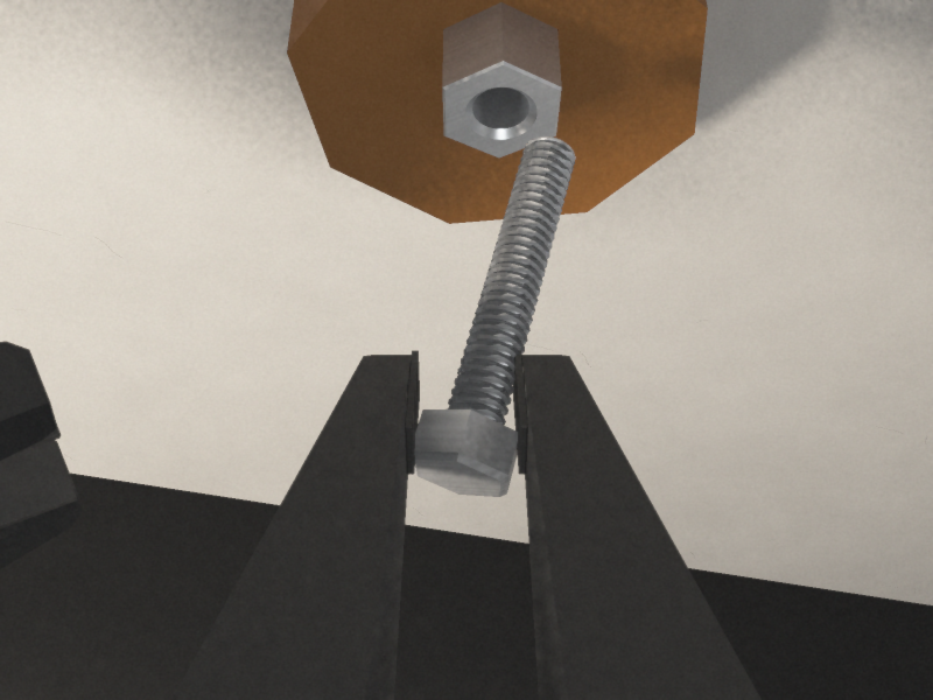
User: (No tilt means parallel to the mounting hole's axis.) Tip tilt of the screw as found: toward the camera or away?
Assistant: As found, the tip is tilted 3° toward the camera.

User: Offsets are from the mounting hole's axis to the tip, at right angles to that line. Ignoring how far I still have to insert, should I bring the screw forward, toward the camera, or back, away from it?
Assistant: I should bring it back.

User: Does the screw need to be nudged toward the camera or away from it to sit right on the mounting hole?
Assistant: Away from it

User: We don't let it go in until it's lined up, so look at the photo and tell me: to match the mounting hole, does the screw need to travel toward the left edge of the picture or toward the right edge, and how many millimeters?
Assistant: Toward the left edge, 7.3 mm

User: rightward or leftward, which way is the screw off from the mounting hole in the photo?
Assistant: rightward

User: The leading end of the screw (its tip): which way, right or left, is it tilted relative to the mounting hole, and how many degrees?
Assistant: Right, 15°
